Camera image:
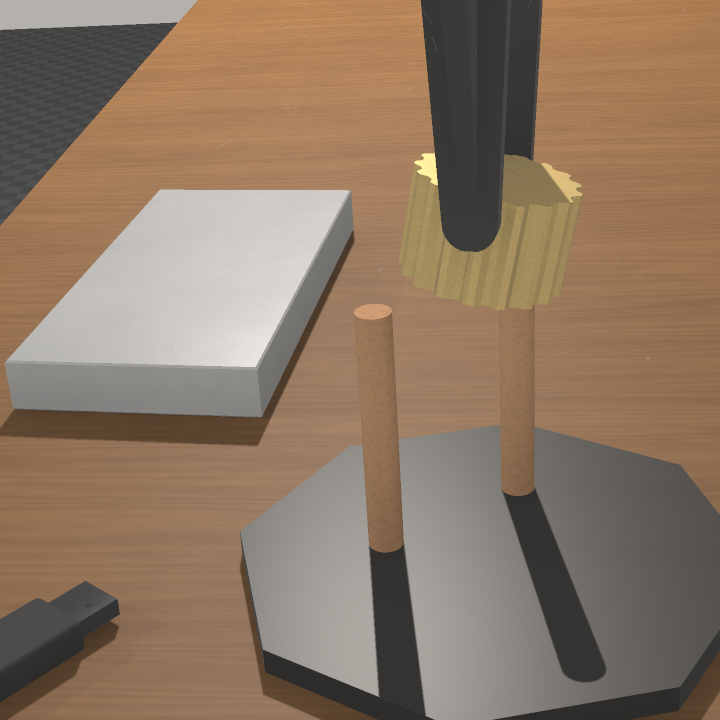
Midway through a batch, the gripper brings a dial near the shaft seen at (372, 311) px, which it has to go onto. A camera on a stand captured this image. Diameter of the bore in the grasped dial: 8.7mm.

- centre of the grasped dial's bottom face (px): (479, 275)
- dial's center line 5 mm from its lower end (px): (484, 252)
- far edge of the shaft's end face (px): (373, 303)
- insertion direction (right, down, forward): [0.06, 0.89, 0.44]
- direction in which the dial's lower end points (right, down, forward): [-0.14, 0.89, 0.44]
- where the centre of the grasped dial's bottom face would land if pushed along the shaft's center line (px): (481, 341)
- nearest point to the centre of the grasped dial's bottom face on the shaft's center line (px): (369, 248)

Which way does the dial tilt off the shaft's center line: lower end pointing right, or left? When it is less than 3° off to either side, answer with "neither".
left

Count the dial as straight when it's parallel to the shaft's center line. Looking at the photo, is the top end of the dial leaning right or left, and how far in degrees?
Right, 11°

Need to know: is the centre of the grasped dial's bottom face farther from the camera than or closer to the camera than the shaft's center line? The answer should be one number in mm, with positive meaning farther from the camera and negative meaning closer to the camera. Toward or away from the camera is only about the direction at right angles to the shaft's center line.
-17.4

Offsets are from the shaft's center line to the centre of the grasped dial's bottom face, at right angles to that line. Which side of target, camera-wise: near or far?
Near.
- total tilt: 11°
